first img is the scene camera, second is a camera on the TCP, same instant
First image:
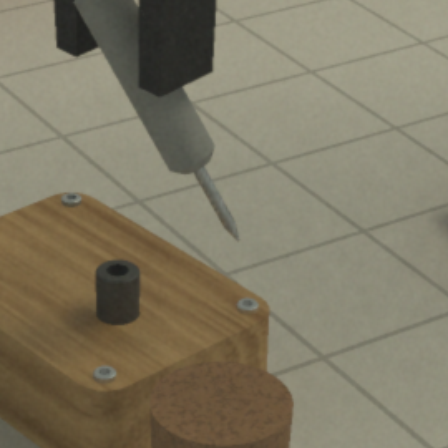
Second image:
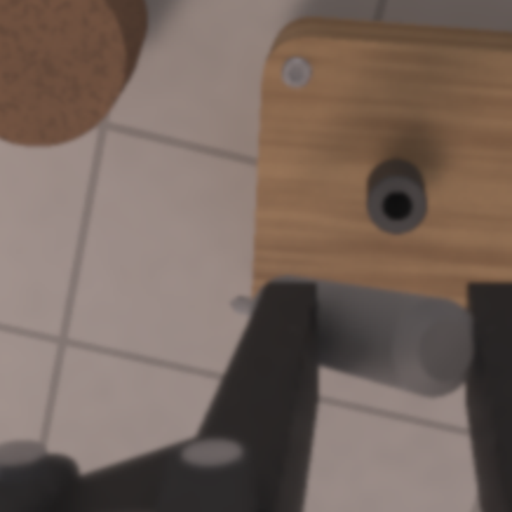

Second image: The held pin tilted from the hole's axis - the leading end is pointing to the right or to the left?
left
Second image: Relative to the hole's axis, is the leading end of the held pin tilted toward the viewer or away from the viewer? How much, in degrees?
18 degrees away
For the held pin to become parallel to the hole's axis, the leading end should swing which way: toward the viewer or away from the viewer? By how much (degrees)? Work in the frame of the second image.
18 degrees toward
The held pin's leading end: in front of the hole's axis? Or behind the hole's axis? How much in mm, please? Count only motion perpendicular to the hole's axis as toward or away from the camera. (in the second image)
14 mm behind
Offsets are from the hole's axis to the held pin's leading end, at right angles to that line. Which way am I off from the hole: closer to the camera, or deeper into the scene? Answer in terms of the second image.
Deeper into the scene.
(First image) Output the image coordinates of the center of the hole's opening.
(117, 270)
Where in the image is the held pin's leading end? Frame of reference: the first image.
(238, 240)
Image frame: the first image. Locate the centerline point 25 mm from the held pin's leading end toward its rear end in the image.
(182, 139)
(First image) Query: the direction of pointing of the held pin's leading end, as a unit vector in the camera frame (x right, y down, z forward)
[0.46, 0.83, 0.31]
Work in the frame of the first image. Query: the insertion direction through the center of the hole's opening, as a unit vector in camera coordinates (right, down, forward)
[-0.03, 0.87, 0.49]
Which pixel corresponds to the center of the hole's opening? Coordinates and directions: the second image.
(397, 206)
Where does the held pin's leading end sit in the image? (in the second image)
(230, 302)
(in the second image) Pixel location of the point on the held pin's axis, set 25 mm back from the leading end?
(300, 318)
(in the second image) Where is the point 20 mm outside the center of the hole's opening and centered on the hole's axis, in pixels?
(401, 245)
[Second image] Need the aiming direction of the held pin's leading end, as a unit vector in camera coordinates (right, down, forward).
[-0.47, -0.06, 0.88]
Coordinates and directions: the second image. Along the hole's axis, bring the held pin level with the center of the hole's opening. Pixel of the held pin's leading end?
(238, 273)
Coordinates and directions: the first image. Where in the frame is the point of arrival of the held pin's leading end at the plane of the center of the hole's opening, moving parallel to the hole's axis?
(236, 295)
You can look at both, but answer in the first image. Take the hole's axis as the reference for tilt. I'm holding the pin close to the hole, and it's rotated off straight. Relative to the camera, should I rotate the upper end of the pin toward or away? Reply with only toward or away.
toward
